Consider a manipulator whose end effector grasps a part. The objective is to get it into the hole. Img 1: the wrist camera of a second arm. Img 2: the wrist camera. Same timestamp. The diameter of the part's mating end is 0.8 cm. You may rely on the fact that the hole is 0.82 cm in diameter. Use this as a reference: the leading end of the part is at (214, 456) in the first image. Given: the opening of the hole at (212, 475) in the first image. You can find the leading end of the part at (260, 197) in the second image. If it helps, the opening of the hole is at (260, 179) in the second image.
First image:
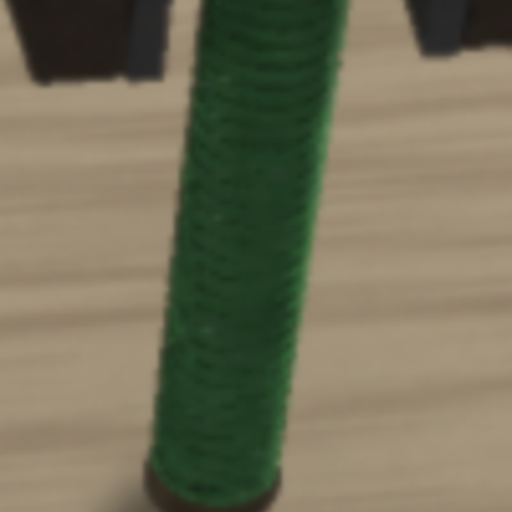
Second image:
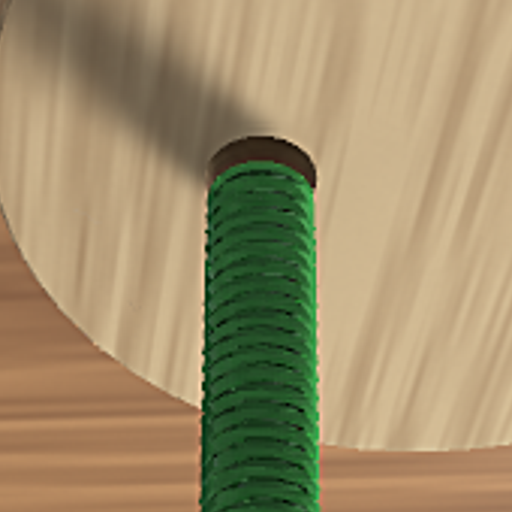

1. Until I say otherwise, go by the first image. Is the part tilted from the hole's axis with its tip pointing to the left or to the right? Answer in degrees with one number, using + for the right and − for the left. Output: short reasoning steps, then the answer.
Tip at (214, 456)
30 mm back along its center line: (259, 112)
If it were straight, that would be at (231, 114)
The difference has a component of 28.5 px to the right
At about 18.53 px/mm, that's 28.5 / 18.53 = 1.5 mm
Its back end leans asin(1.5 / 30) = 3° that way, so its tip points to the left
Final answer: -3

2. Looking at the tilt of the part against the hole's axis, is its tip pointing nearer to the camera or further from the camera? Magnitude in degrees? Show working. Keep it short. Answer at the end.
If it were straight, the part would be seen about 38° from end-on
It's seen about 38° from end-on
Its back end leans 38 - 38 = 0°
Final answer: 0°

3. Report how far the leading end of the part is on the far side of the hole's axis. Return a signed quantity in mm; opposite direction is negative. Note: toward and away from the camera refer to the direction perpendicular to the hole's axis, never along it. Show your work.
The first image: tip at (214, 456), hole at (212, 475)
The second image: tip at (260, 197), hole at (260, 179)
Let g be the gap along the axis, d the offset away from the first image's camera, and s the offset to the right in the first image
s ≈ 0.1 mm
In the first image it looks 1.1 mm out along the axis: 0.61 g + 0.79 d = 1.1
In the second image it looks 0.0 mm across the axis (right is positive): 0.95 d - 0.32 s = 0.0
Solving: g = 1.8 mm, d = 0.0 mm
Final answer: 0.0

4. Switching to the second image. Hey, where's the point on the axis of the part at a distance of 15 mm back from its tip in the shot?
(260, 359)

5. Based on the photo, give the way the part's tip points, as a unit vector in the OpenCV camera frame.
[0.00, -0.84, 0.54]

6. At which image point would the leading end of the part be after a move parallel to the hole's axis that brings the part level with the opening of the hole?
(260, 180)

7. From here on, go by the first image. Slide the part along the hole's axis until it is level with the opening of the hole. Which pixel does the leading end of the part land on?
(213, 475)
